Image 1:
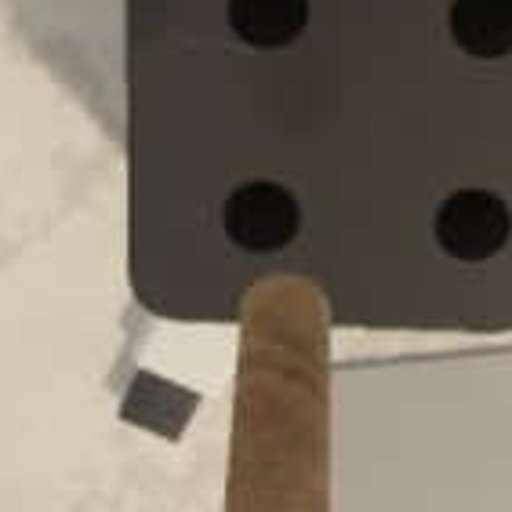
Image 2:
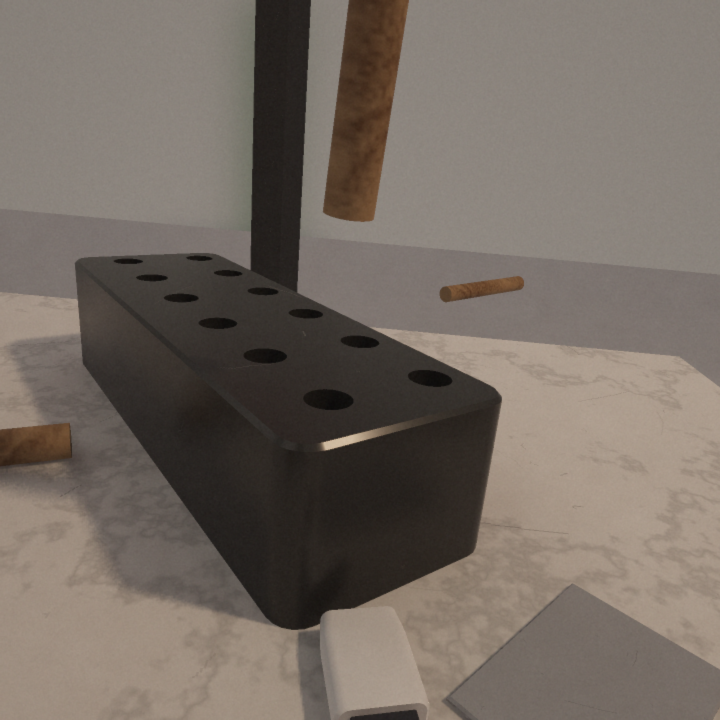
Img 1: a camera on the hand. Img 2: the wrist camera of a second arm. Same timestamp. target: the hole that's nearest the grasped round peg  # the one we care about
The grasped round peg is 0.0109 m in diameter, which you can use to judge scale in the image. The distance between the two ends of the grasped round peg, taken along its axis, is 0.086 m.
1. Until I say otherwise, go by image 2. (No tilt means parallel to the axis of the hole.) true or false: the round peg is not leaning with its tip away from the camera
false
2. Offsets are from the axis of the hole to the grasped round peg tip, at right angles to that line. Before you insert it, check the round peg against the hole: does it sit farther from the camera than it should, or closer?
Farther
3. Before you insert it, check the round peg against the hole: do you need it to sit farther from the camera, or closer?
Closer
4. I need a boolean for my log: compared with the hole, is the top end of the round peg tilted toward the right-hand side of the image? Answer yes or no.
yes
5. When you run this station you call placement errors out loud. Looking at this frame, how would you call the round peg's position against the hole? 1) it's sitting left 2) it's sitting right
2
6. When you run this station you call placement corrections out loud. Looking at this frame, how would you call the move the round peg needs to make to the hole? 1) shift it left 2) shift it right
1
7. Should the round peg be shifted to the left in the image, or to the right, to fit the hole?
It should be shifted to the left.
